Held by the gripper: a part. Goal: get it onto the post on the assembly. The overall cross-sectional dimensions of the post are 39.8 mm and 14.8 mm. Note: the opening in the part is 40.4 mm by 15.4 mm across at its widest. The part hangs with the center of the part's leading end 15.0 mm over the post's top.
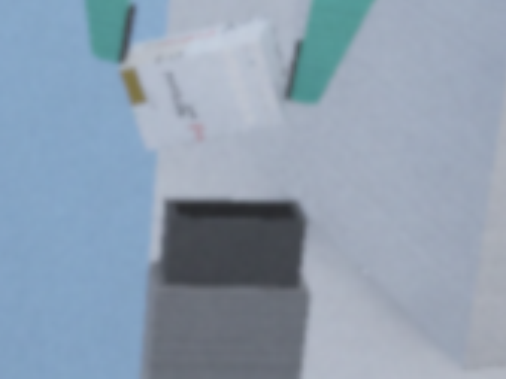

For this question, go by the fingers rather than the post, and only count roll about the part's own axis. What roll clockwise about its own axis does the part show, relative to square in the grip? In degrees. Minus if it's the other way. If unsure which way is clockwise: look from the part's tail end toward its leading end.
2
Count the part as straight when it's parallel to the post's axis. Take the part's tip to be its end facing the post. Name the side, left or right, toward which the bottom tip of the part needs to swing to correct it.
left
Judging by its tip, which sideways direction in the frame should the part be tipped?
Left
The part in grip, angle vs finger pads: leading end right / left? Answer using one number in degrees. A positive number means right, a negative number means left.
26
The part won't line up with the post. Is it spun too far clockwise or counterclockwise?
It's spun 20° too far clockwise.
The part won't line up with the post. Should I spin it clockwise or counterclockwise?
Spin it 20° counterclockwise.
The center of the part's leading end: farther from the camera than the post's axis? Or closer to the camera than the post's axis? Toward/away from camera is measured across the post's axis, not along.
Farther
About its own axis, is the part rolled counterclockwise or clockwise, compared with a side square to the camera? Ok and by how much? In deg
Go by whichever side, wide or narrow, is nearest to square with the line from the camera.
Clockwise, 19°
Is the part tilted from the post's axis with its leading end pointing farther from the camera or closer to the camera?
Farther
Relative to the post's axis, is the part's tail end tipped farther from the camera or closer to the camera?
Closer
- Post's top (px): (235, 209)
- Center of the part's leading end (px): (221, 124)
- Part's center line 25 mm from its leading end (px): (196, 49)
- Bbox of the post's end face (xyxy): [164, 197, 307, 221]
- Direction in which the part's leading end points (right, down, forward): [0.31, 0.85, 0.42]
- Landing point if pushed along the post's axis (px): (217, 170)
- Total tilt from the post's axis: 22°
